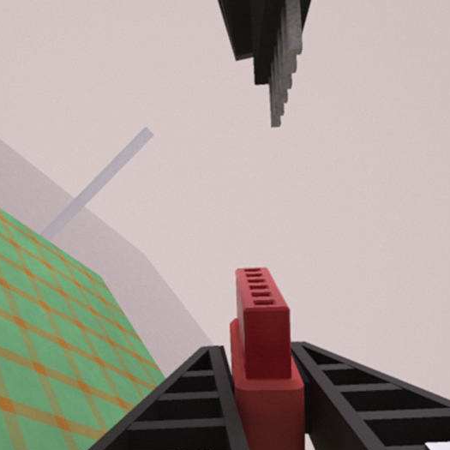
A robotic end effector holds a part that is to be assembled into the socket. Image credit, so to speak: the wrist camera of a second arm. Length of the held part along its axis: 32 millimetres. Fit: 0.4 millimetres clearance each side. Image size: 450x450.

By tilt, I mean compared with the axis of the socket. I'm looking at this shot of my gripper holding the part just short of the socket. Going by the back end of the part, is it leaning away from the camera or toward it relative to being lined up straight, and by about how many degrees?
Away from the camera, 16°
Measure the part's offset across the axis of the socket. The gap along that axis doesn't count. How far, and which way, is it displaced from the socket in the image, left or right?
4.9 mm right
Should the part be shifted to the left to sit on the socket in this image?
Yes
